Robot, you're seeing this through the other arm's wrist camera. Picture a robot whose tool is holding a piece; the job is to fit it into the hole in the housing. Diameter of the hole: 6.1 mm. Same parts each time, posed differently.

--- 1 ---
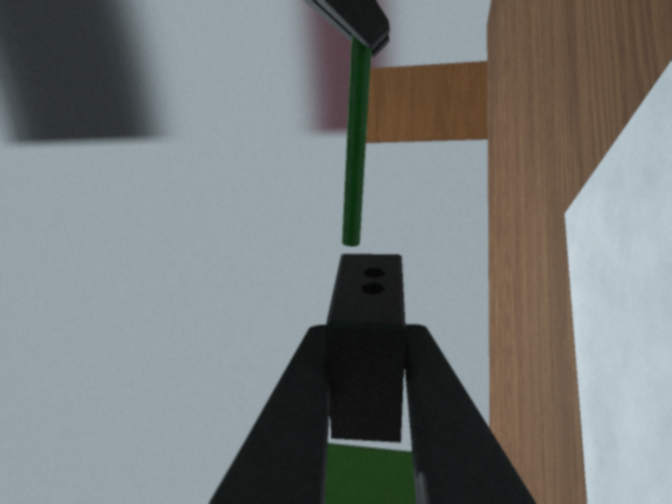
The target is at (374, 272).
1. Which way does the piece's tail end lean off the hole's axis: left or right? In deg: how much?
right, 4°

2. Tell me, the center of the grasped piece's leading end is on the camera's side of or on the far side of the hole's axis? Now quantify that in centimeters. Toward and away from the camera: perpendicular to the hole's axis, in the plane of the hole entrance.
camera's side, 0.76 cm

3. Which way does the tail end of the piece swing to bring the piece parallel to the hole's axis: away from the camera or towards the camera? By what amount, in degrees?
towards, 12°

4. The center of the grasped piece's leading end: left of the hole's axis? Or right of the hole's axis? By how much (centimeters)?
left, 0.62 cm

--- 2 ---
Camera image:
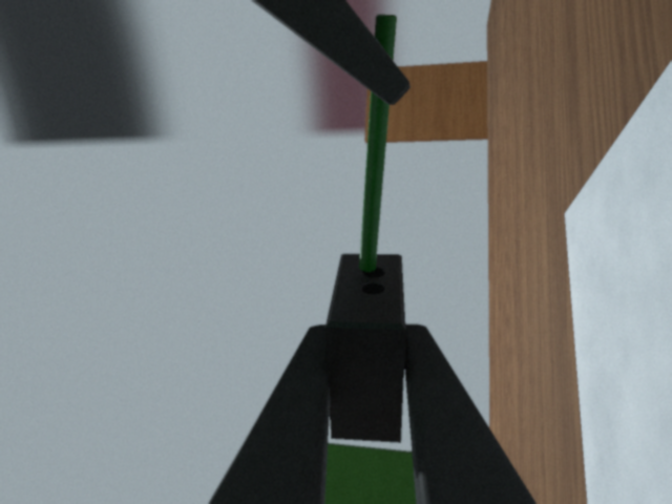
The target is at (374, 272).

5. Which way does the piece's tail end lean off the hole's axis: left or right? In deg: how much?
right, 4°

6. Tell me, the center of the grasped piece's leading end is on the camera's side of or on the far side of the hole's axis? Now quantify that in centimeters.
far side, 0.10 cm

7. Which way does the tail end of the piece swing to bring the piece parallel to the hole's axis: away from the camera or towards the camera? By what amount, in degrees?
0°

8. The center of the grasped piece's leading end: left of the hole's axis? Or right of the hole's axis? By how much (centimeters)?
left, 0.19 cm

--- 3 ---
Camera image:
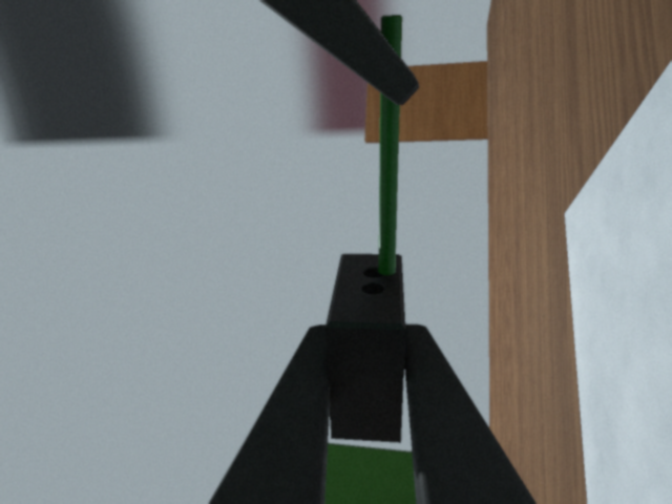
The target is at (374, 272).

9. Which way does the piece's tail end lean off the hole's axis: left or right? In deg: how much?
0°

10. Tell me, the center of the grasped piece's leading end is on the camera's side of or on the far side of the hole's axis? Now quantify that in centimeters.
camera's side, 0.05 cm

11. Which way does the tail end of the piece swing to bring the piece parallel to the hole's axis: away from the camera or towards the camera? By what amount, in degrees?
0°

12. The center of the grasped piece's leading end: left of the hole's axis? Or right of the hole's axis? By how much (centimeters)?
right, 0.36 cm

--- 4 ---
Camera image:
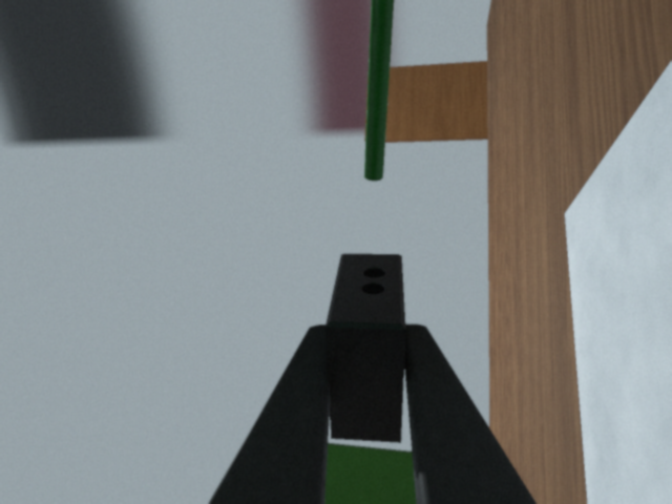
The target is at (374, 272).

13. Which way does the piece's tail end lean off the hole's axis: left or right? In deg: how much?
right, 3°

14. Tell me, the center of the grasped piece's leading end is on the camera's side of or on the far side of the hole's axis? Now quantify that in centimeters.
camera's side, 0.39 cm

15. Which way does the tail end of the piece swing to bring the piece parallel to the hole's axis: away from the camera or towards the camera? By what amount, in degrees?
away, 2°

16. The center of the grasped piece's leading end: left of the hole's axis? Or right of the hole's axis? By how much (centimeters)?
left, 0.02 cm

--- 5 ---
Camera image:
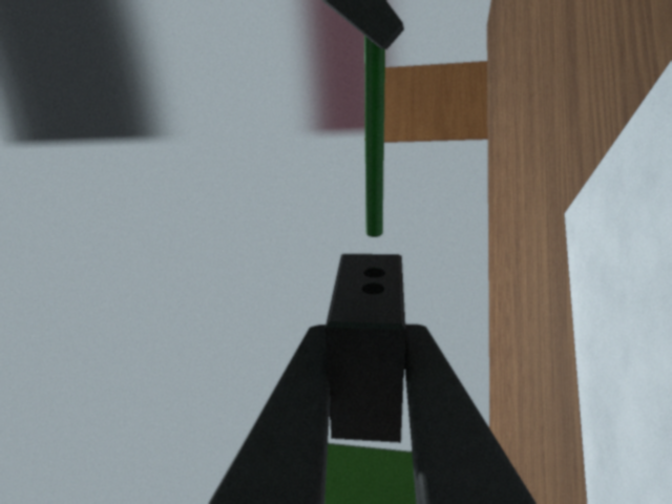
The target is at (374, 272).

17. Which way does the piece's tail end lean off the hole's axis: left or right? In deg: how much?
0°

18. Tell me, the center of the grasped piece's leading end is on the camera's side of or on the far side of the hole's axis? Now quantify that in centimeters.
0.00 cm

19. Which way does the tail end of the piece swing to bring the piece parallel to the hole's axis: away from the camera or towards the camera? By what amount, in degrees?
0°

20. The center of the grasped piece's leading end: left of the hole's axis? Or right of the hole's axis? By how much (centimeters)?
0.00 cm
